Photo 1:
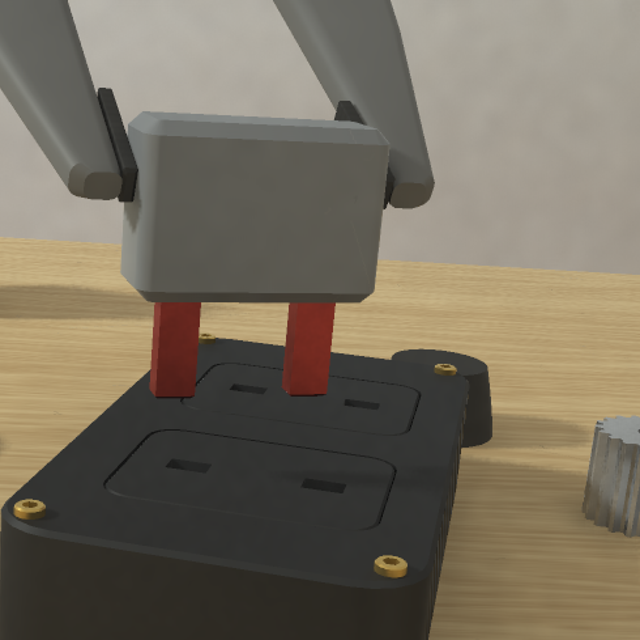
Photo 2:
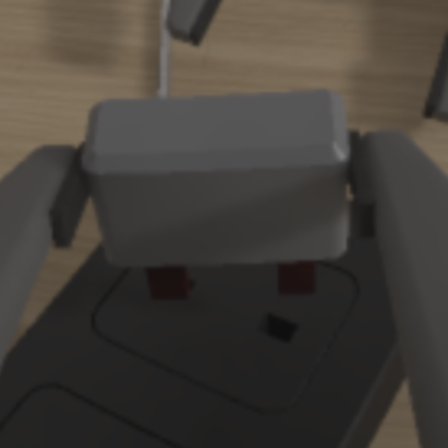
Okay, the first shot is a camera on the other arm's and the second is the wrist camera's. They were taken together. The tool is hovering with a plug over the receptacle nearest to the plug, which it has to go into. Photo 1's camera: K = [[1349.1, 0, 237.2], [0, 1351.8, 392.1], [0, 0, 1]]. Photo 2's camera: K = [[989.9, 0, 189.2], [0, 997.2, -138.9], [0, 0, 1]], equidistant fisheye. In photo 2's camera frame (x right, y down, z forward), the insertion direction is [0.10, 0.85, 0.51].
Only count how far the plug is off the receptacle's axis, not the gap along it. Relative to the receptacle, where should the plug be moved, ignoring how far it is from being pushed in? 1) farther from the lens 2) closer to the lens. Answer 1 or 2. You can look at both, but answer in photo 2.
1

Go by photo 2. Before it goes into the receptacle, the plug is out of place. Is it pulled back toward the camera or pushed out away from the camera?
Pulled back

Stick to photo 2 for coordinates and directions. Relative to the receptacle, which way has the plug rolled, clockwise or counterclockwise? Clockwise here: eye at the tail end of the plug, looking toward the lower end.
counterclockwise

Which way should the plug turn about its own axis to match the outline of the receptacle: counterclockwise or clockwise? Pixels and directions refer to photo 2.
clockwise

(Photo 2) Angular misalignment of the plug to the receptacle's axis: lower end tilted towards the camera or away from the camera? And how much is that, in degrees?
0 degrees

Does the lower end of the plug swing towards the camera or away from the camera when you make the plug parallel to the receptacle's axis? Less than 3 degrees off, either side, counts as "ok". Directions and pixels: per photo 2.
ok

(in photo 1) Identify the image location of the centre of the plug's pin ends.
(238, 394)

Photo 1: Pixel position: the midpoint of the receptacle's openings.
(255, 475)

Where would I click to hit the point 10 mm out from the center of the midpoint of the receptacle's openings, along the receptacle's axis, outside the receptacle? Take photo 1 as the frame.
(260, 415)

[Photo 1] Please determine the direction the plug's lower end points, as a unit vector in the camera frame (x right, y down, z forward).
[-0.08, 0.95, 0.29]

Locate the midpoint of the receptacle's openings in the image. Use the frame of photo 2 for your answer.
(225, 305)

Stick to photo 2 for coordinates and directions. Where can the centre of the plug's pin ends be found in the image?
(233, 289)

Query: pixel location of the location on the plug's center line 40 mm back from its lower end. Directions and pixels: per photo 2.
(215, 136)

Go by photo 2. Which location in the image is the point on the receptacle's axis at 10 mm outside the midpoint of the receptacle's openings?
(221, 275)

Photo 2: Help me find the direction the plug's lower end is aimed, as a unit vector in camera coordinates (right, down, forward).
[0.10, 0.85, 0.51]

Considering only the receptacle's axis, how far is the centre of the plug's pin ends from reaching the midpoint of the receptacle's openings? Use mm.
12.1 mm

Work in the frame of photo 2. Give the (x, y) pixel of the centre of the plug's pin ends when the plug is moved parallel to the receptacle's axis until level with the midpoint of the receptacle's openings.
(237, 325)

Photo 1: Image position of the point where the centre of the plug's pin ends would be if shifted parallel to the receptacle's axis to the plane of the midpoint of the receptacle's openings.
(233, 466)

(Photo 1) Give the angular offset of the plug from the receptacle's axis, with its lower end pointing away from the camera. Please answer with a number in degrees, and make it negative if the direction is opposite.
0

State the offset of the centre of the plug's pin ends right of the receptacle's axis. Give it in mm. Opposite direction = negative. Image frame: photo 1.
-3.7
